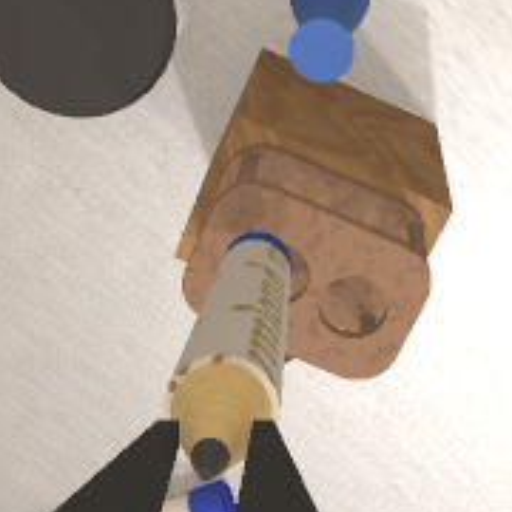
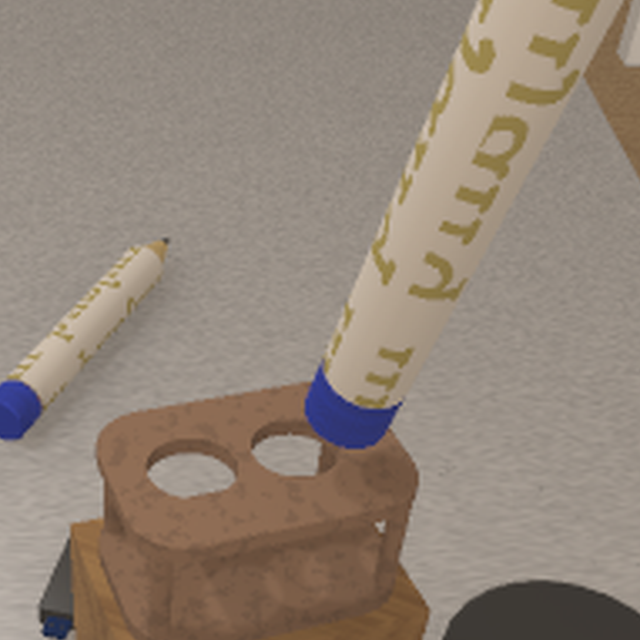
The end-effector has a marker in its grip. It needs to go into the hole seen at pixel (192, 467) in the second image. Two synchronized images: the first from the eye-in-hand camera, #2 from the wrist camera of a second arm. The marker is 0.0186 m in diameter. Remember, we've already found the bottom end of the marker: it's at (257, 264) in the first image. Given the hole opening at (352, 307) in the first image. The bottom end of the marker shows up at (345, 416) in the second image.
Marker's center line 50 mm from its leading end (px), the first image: (246, 307)
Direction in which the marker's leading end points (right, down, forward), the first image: [0.00, 0.00, 1.00]
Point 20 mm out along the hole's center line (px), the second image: (196, 392)
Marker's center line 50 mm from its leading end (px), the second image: (430, 241)
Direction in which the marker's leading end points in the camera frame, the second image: [-0.22, 0.48, 0.85]
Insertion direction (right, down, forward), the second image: [-0.06, 0.68, 0.73]
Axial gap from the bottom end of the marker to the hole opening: 12.4 mm
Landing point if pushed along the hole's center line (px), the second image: (337, 461)
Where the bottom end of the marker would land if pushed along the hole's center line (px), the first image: (261, 244)

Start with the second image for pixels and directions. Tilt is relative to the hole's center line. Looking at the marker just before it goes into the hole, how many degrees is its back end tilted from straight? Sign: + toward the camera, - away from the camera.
+12.7°

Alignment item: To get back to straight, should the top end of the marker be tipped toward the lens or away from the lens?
The top end should be tipped 12.7° away from the lens.

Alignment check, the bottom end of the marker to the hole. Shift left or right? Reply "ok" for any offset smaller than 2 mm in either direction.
Left

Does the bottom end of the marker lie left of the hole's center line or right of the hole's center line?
Right

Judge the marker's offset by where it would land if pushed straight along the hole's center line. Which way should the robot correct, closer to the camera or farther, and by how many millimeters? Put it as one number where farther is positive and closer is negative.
-7.4 mm

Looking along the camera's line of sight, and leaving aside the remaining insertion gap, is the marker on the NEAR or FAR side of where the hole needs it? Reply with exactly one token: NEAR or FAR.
FAR

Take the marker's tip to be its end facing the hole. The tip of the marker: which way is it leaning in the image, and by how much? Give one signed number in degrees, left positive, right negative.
10.2°

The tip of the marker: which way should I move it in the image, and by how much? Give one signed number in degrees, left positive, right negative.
-10.2°

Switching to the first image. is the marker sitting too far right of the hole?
no
